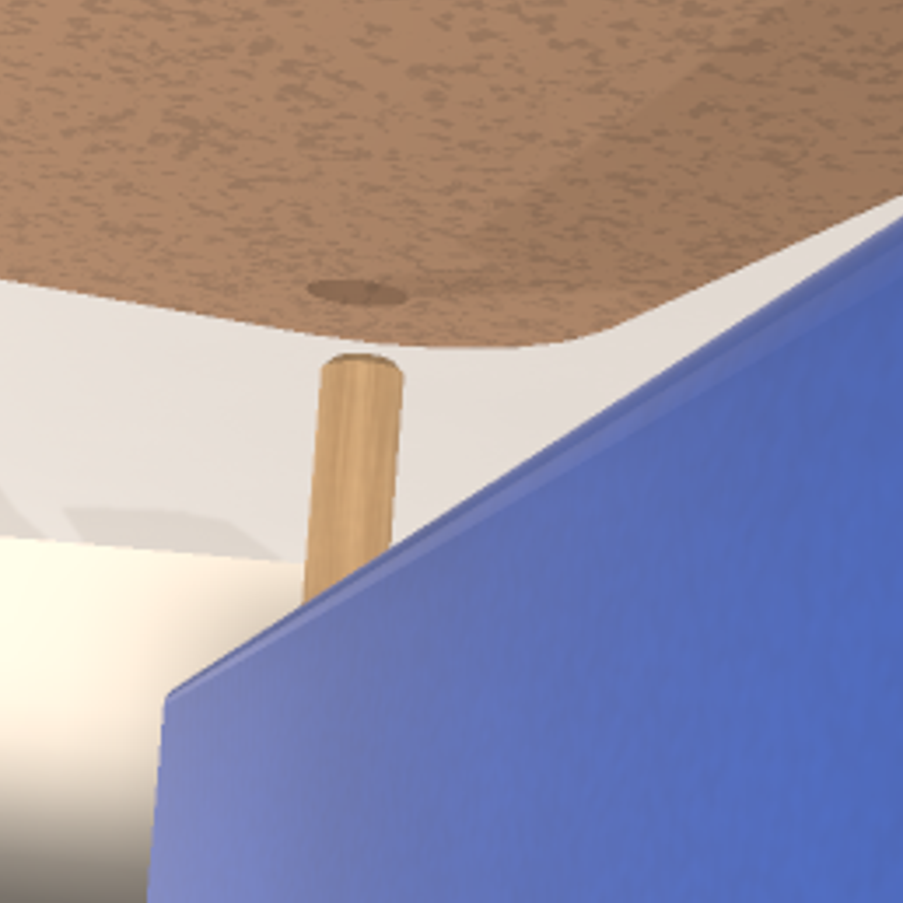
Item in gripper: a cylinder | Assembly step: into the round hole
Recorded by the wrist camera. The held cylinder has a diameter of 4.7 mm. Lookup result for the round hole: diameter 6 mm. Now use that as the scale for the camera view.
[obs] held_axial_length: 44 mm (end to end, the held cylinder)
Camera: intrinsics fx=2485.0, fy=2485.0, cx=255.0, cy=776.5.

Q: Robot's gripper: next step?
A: Shift the cylinder 0.8 mm to the left and 1.6 mm further from the camera. Then push it straight in.
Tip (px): (363, 361)
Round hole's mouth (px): (357, 293)
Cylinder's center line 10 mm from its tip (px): (349, 534)
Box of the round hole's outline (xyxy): [306, 279, 408, 307]
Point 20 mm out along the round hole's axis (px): (319, 637)
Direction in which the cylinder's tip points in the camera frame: [0.08, -0.99, 0.08]
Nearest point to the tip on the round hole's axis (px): (349, 366)
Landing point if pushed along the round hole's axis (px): (371, 287)
